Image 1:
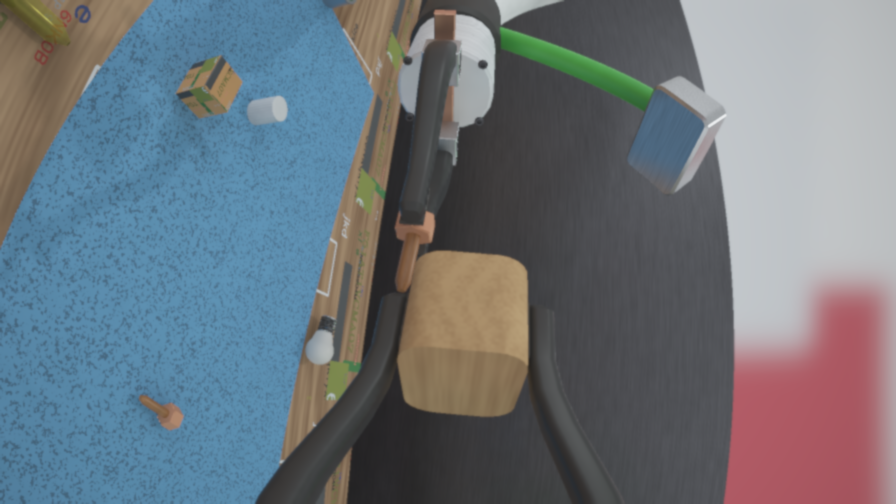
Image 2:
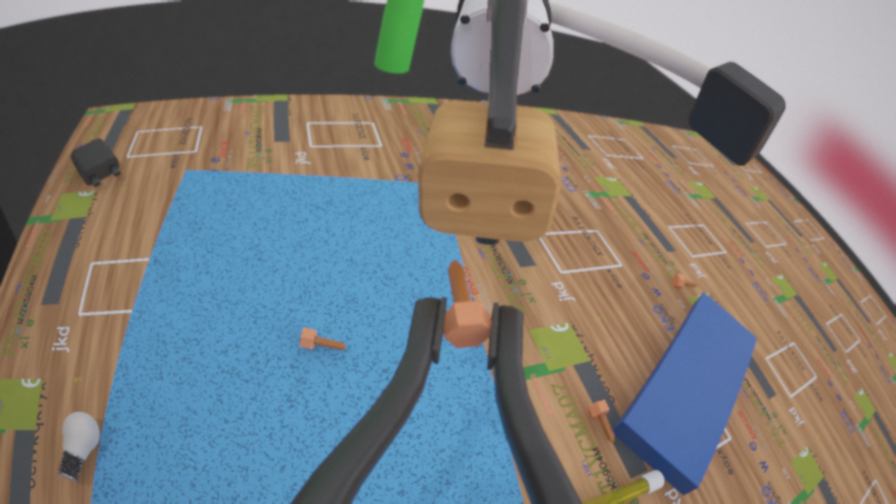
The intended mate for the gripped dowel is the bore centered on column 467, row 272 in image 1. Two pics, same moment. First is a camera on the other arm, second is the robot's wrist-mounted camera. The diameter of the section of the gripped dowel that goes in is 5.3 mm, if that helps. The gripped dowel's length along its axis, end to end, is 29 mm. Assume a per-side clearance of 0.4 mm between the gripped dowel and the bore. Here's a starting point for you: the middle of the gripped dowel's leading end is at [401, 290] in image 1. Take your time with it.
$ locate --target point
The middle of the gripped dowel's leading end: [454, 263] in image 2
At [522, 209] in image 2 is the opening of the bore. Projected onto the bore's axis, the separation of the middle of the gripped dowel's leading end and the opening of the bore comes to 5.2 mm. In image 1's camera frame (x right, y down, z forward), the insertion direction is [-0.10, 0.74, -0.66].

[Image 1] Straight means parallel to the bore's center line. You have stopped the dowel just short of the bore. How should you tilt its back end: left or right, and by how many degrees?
Left, 2°
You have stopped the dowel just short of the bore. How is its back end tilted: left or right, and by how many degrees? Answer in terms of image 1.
Right, 2°
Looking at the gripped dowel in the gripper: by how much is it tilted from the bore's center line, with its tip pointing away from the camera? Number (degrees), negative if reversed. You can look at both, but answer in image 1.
15
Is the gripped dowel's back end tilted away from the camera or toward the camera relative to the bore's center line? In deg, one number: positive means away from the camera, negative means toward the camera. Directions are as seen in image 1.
-15
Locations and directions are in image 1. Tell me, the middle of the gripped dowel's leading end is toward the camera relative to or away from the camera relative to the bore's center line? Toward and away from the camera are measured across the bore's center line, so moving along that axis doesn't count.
Away
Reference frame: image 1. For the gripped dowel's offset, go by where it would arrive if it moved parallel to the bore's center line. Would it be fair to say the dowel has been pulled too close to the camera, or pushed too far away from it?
pushed
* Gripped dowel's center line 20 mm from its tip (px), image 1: [412, 237]
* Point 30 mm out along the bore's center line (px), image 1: [473, 201]
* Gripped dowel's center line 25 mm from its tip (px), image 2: [467, 326]
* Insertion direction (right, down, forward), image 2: [0.12, -0.74, 0.66]
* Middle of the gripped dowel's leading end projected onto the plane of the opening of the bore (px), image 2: [456, 251]
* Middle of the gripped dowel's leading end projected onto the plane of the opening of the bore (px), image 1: [398, 303]
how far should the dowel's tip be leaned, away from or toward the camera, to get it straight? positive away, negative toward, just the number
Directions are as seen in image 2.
-3°
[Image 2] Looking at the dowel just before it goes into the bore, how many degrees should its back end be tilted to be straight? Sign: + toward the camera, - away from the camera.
-3°
